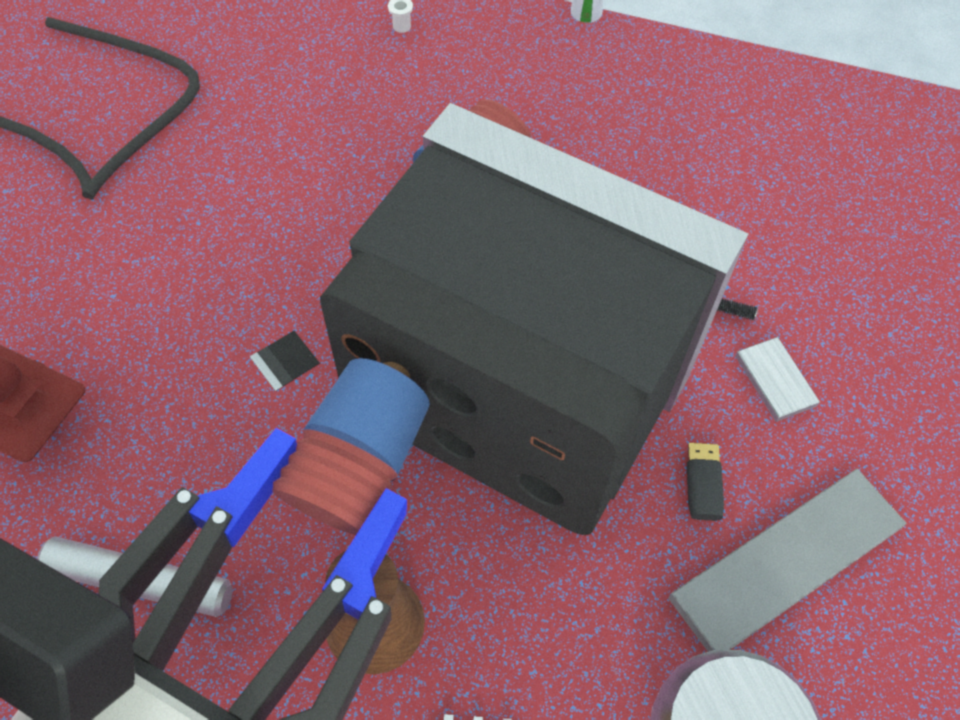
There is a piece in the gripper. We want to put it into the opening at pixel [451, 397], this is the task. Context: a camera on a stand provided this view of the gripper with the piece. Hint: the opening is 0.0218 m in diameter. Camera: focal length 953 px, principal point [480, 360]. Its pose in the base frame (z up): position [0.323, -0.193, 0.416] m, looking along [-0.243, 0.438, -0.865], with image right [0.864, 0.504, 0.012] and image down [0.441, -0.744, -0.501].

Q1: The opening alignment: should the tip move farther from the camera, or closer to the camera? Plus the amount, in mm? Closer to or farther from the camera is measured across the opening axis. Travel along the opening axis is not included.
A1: 0.3 mm farther
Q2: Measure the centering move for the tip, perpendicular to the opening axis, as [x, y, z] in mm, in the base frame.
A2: [22.7, 0.0, -7.6]
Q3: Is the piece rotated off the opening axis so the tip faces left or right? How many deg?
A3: 6 degrees left
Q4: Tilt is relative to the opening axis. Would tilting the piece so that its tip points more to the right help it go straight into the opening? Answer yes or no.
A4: yes
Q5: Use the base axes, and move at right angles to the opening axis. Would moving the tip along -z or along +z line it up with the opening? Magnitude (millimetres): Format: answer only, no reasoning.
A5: 7.6 mm -z
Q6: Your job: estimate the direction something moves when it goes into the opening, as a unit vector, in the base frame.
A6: [0.00, 1.00, 0.00]
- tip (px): [397, 369]
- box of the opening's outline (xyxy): [428, 379, 475, 415]
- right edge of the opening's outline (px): [474, 413]
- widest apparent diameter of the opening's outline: 54 px
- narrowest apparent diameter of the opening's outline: 21 px
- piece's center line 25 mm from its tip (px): [368, 421]
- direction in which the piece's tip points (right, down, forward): [0.42, -0.80, 0.43]
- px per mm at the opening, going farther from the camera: 1.0
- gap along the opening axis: 3.4 mm
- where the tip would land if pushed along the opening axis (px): [402, 363]
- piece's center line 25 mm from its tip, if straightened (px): [362, 418]
